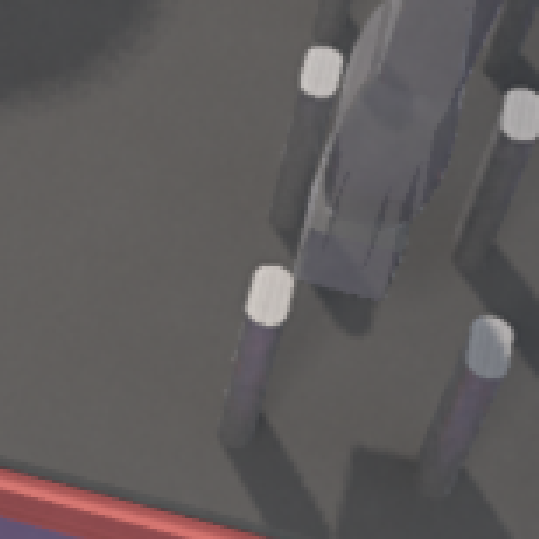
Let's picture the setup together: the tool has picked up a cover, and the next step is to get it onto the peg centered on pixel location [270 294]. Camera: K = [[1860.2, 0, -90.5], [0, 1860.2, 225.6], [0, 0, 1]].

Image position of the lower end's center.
[347, 243]
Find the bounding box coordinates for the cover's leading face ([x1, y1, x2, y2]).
[291, 185, 401, 303]
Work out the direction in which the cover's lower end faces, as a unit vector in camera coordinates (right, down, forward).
[-0.03, 0.59, 0.81]
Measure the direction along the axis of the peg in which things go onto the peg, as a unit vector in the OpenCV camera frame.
[0.01, 0.60, 0.80]
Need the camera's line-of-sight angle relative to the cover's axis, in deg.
38
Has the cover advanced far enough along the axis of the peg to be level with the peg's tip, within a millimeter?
yes
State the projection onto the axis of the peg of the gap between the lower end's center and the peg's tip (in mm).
0.7
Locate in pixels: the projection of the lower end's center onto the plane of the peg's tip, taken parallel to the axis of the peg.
[345, 247]
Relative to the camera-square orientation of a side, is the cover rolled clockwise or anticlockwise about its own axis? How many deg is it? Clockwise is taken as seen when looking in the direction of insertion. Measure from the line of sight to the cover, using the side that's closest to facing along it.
7 degrees anticlockwise
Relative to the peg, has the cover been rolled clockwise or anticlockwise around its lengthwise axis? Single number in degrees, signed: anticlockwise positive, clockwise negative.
0
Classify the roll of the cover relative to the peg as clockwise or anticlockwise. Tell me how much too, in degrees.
0 degrees
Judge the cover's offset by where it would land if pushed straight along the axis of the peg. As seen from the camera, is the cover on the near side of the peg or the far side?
far
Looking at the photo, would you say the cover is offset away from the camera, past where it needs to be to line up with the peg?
Yes
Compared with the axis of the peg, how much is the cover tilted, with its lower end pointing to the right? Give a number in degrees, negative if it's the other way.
-2
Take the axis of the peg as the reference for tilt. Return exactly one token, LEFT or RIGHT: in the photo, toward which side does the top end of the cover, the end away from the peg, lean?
RIGHT
